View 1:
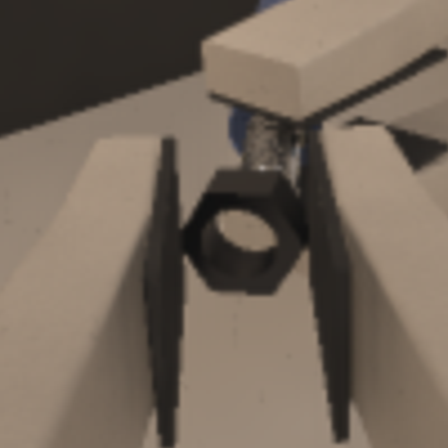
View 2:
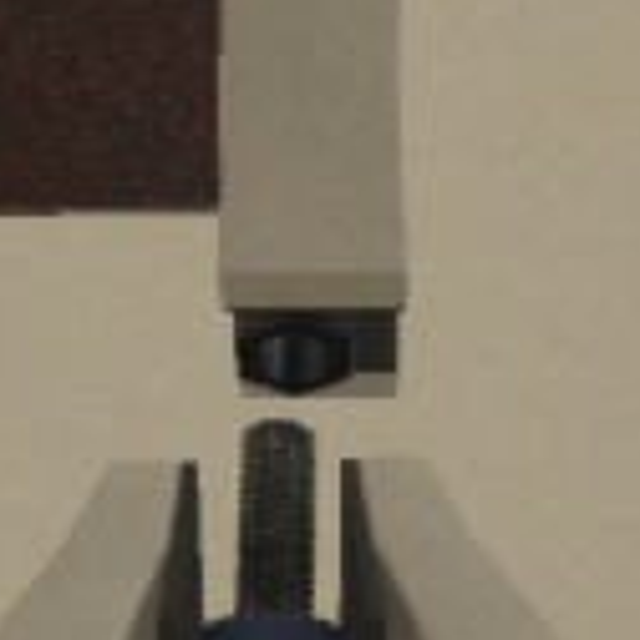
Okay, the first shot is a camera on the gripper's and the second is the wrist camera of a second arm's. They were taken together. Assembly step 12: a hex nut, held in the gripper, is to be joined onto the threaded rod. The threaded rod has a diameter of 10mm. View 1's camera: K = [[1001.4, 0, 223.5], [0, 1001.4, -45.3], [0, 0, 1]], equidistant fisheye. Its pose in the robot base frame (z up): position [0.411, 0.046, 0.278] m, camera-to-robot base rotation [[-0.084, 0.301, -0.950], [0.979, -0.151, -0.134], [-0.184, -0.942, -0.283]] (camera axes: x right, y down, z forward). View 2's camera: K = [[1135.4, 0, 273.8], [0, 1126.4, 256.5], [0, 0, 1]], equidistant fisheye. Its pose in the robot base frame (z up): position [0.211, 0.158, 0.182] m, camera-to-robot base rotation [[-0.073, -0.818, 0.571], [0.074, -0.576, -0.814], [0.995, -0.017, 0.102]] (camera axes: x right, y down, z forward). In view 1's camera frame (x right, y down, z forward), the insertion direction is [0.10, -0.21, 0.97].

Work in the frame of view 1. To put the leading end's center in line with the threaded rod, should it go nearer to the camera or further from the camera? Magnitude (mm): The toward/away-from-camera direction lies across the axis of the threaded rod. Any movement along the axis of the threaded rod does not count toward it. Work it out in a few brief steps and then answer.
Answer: View 1: leading end at (251, 218), threaded rod at (266, 193)
View 2: leading end at (293, 360), threaded rod at (279, 433)
Let g be the gap along the axis, d the offset away from view 1's camera, and s the offset to the right in view 1
s ≈ -1.6 mm
In view 1 it looks 3.9 mm out along the axis: 0.43 g + 0.9 d + 0.01 s = 3.9
In view 2 it looks 10.0 mm out along the axis: 0.9 g - 0.1 d + 0.43 s = 10.0
Solving: g = 11.7 mm, d = -1.3 mm
Answer: 1.3 mm further

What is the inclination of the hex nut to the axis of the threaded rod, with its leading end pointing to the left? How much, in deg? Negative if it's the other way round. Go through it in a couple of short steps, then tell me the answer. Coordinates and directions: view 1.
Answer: Leading end at (251, 218)
10 mm back along its center line: (236, 250)
If it were straight, that would be at (246, 250)
The difference has a component of 9.4 px to the left
At about 7.3 px/mm, that's 9.4 / 7.3 = 1.3 mm
Its tail end leans asin(1.3 / 10) = 7° that way, so its leading end points to the right
Answer: -7

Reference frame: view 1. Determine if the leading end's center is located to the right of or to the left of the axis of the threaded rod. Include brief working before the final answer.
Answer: Leading end at (251, 218), threaded rod at (266, 193)
Gap along the axis ≈ 11.8 mm
Pushed straight on, it lands at (257, 184)
Its miss has a component of 10.0 px to the left
Scale that way ≈ 6.36 px/mm
Offset = 10.0 / 6.36 = 1.6 mm
Answer: Left
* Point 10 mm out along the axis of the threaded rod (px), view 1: (262, 222)
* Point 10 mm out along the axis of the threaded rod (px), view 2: (281, 366)
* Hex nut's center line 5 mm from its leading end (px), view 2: (294, 331)
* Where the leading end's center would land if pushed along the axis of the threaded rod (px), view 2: (292, 437)
